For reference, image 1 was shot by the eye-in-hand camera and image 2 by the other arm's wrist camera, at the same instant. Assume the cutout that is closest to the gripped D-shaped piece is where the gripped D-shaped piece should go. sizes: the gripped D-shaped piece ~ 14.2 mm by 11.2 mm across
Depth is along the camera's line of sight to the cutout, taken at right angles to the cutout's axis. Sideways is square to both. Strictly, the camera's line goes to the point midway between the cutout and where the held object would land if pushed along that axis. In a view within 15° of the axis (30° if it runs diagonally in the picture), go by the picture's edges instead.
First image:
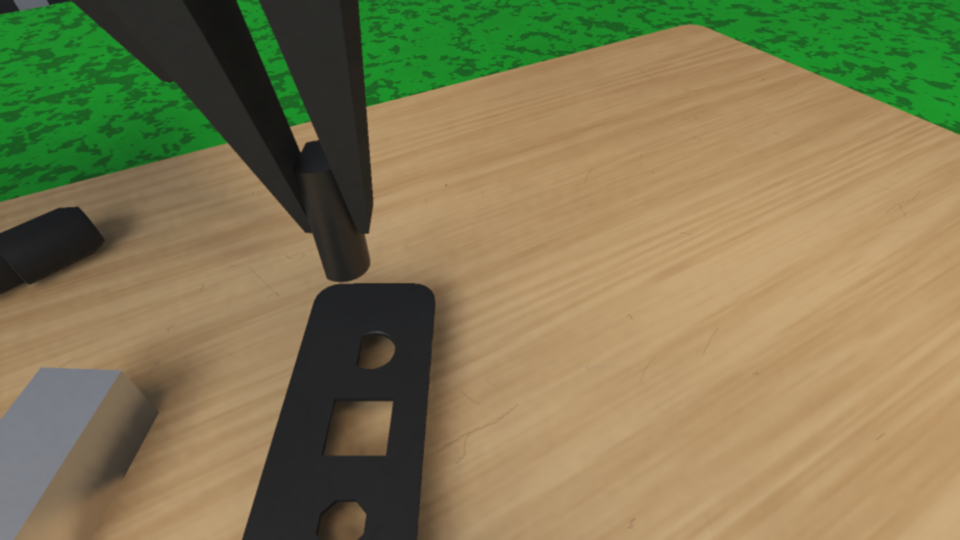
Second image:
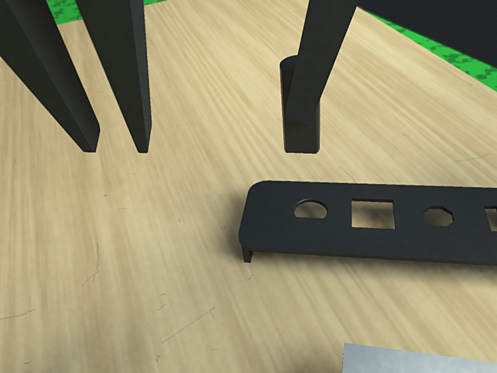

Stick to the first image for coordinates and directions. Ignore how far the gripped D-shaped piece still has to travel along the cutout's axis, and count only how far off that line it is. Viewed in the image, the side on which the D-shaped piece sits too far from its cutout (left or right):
Left
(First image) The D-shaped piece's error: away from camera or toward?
Away from the camera.
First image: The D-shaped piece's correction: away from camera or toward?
Toward the camera.
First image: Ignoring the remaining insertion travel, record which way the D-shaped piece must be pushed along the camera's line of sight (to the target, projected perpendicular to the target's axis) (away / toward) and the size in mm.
Toward, 3.7 mm
